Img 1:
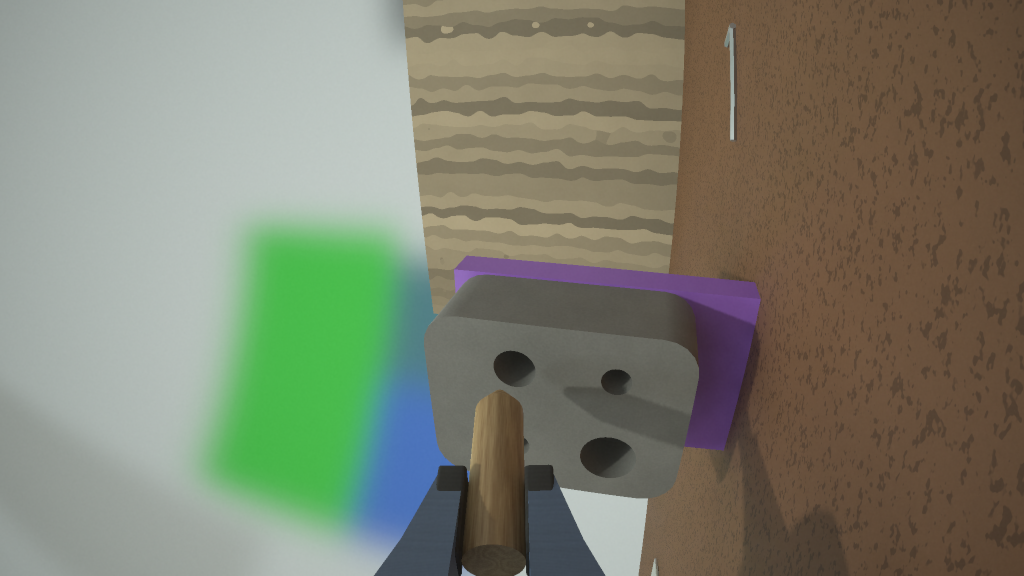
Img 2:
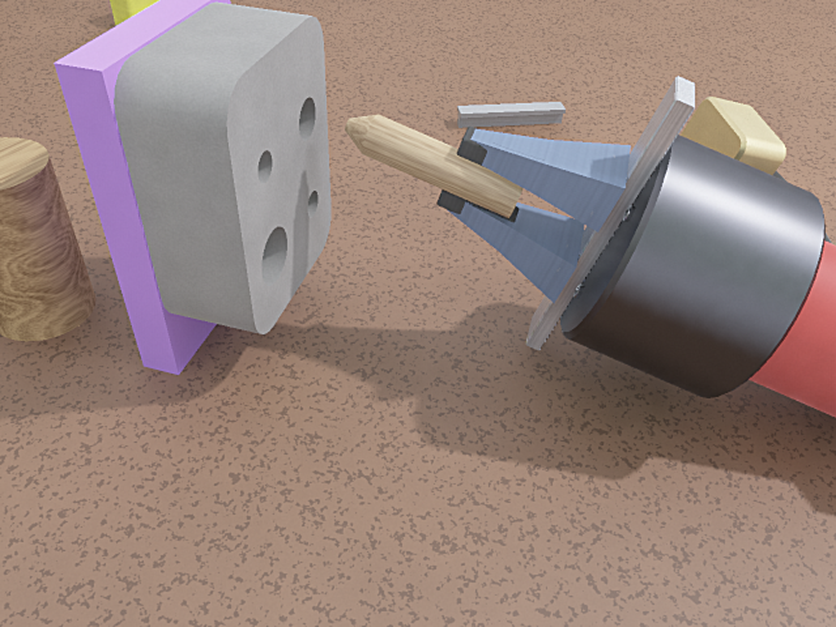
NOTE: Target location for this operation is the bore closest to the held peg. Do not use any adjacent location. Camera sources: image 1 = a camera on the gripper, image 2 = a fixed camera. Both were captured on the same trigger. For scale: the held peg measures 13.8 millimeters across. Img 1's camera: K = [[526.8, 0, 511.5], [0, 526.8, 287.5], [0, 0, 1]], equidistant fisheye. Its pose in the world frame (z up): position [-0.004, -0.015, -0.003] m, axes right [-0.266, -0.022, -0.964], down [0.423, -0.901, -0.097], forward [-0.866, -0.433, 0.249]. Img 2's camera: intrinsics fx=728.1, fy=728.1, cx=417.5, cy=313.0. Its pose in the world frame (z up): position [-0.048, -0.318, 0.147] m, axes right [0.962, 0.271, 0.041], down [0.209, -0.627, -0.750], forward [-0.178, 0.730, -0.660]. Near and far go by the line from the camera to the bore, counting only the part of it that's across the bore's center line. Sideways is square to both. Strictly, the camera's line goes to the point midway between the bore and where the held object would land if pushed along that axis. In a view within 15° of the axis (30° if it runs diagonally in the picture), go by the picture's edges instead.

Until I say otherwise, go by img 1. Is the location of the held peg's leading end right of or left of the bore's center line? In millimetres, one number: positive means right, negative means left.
-0.6
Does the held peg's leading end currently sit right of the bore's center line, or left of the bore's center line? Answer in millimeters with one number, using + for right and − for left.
-0.6
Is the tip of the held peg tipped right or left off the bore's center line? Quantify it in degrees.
Left, 14 degrees
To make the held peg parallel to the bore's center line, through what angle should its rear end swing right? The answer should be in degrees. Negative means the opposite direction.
-14
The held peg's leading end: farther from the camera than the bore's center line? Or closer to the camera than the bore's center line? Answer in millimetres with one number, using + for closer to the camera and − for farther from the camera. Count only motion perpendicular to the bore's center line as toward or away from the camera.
-0.5
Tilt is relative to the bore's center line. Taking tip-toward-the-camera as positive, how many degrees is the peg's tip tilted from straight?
-6 degrees
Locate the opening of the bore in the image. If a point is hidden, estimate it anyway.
(514,369)
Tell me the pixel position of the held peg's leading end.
(499,395)
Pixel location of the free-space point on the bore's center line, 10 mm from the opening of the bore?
(505,387)
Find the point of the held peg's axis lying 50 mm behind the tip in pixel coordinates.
(495,525)
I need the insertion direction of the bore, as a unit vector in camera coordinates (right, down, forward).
[0.27, -0.42, 0.87]
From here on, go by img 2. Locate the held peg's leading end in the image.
(347,124)
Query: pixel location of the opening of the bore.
(307,119)
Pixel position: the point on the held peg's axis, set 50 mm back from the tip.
(487,185)
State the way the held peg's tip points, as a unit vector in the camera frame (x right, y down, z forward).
[-0.92, -0.40, 0.00]
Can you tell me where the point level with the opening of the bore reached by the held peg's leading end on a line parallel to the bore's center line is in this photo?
(307,117)
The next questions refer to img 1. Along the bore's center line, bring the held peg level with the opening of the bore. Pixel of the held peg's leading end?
(512,369)
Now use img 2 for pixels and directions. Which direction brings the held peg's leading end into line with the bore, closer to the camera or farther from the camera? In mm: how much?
Farther, 0.5 mm
